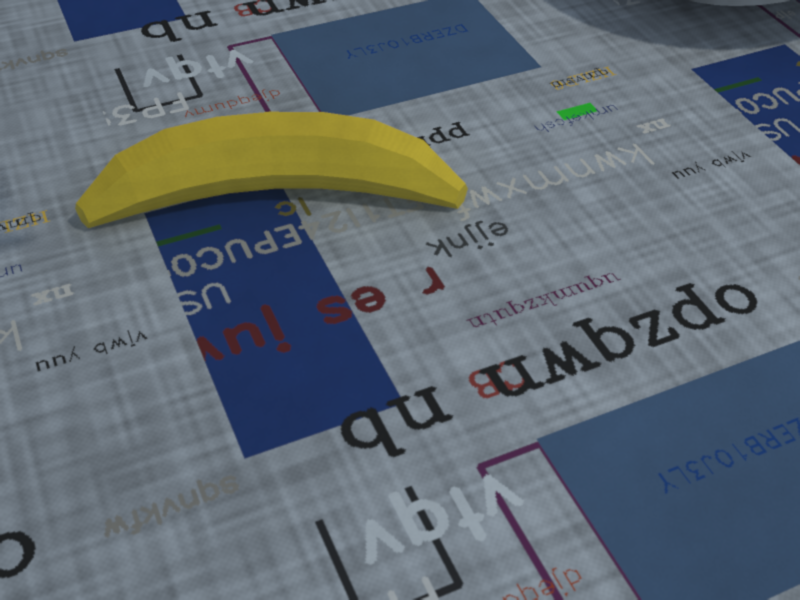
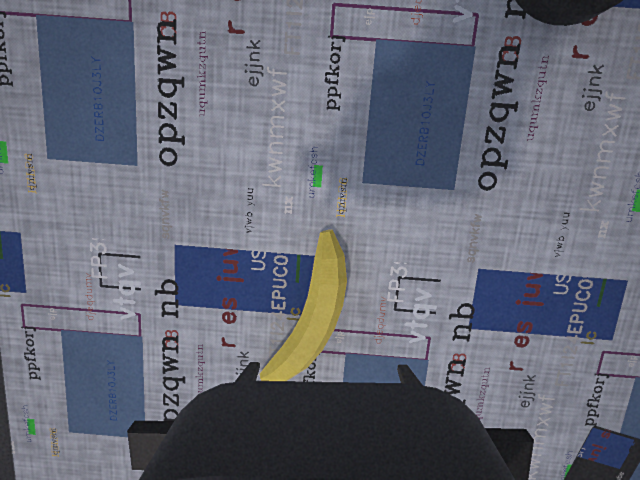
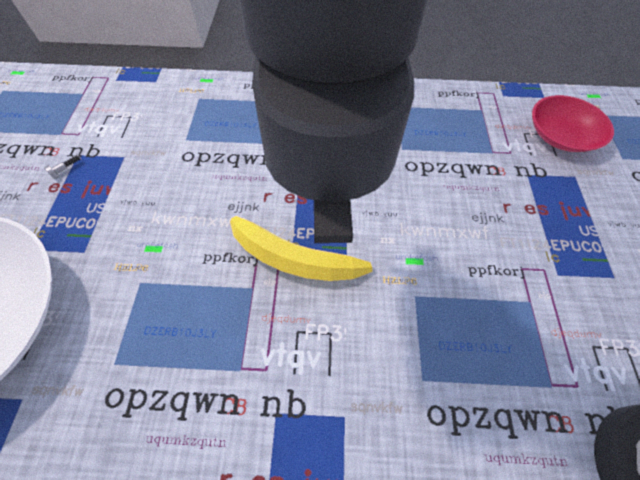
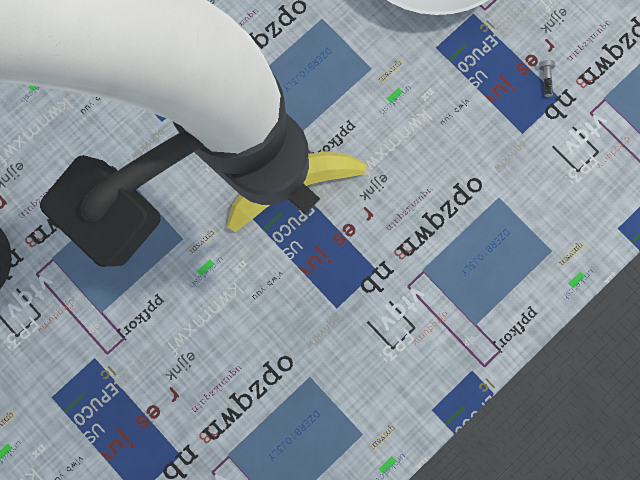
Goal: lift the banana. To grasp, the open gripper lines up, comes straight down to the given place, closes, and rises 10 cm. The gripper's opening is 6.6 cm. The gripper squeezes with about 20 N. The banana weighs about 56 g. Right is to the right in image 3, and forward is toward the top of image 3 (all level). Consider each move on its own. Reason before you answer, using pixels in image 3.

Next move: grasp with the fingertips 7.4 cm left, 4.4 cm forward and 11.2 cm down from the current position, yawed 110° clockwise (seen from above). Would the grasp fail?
Open fingertips: [212, 213] and [276, 232]
Their height above the table: 1.3 cm
Way in: clear.
The fingers overlap it by 0.8 cm from their tips.
They meet a corner or a slope.
That's too steep for friction to hold.
Answer: Yes

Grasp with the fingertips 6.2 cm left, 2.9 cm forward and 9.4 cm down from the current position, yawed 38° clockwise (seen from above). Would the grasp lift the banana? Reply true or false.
Open fingertips: [225, 253] and [276, 202]
Their height above the table: 3.0 cm
Way in: clear.
Between the pads: nothing. They close 0.6 cm short of it.
Answer: false

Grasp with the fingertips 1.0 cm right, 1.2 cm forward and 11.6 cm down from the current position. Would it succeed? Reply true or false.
Open fingertips: [331, 225] and [334, 290]
Their height above the table: 0.9 cm
Way in: clear.
The fingers overlap it by 1.5 cm from their tips.
Width at the pads: 2.6 cm
Once gripped, the pads press on it about 5° from head-on.
Weight: about 56 g
Center of mass: [292, 253], 3.7 cm horizontally from the middle of where it's gripped
The pads can hold that.
Answer: true
